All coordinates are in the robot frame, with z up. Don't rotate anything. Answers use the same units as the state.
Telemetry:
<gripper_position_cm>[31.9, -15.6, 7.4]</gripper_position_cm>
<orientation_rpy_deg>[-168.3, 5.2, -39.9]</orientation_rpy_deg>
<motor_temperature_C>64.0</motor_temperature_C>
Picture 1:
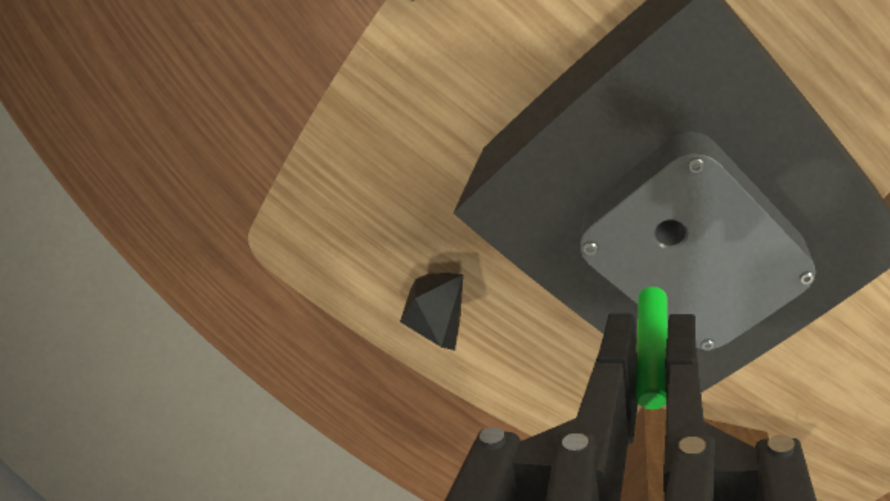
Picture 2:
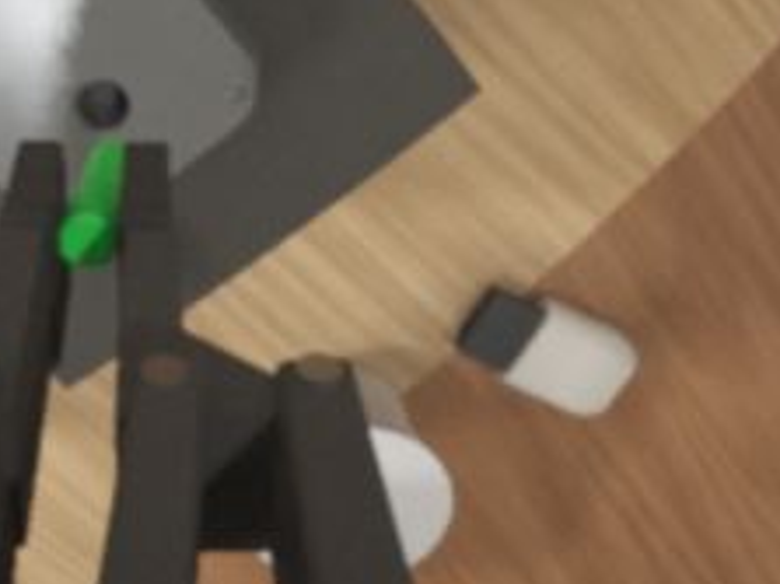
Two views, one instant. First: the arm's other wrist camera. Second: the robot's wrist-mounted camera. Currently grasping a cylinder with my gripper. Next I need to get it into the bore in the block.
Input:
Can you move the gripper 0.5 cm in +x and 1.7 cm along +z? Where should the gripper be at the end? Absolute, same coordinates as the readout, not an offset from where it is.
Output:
[32.4, -15.6, 9.1]
